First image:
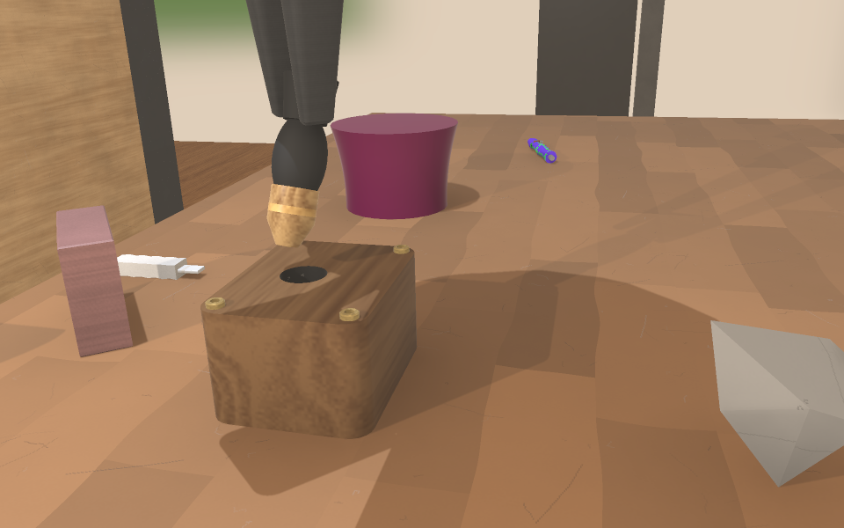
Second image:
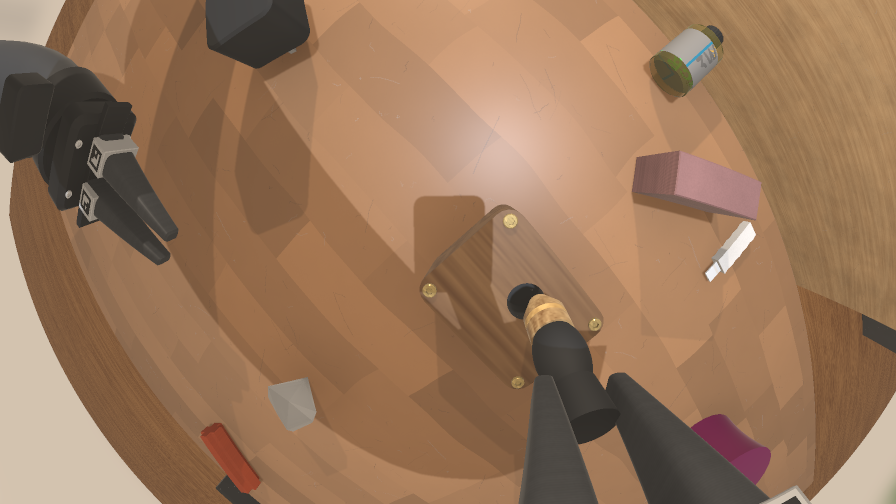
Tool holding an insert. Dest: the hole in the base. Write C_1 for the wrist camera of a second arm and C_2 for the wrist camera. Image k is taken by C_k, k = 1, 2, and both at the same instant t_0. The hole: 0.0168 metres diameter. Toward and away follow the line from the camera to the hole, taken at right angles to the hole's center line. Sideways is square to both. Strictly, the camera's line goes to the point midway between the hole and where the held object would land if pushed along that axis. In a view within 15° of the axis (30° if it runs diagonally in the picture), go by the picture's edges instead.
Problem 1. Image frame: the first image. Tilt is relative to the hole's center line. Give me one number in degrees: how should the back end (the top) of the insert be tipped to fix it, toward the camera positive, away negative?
+15°
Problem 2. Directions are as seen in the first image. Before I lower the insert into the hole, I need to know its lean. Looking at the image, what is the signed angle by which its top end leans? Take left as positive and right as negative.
-13°
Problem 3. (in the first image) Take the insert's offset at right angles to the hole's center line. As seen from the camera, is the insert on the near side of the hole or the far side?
far
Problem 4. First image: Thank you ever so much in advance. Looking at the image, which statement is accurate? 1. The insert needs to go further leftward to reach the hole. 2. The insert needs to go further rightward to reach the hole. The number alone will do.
2
